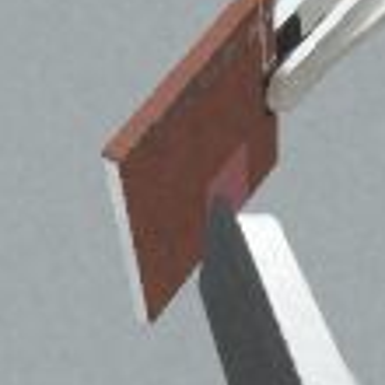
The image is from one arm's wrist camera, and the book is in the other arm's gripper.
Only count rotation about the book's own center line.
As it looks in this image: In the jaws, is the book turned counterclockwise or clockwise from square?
Clockwise
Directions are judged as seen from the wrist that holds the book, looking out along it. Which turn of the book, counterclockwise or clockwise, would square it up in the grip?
Clockwise
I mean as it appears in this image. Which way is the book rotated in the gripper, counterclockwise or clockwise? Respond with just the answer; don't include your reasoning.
Clockwise
